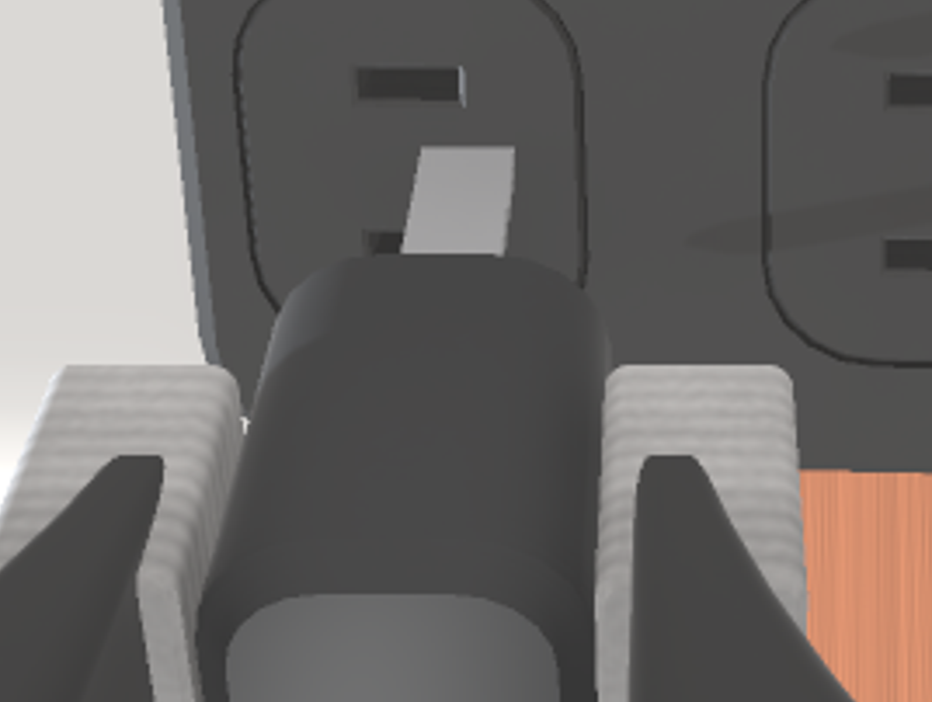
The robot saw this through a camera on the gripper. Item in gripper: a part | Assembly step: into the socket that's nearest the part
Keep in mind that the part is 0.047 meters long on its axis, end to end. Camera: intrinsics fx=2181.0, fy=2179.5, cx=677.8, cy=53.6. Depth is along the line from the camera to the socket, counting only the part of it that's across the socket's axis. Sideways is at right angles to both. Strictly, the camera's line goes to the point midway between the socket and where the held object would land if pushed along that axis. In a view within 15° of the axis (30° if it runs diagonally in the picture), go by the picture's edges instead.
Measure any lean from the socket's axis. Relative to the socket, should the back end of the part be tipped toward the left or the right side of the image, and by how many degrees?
Toward the left side, 6 degrees
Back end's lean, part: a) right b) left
a
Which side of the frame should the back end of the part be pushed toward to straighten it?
Left
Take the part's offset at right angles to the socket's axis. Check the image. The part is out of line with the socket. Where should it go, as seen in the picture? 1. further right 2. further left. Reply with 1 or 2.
2
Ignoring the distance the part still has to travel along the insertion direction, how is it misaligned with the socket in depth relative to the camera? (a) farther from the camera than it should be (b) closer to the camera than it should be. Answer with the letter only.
a
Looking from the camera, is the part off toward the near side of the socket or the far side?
Far side
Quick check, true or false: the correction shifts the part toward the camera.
True
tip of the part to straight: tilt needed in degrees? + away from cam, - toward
+5°
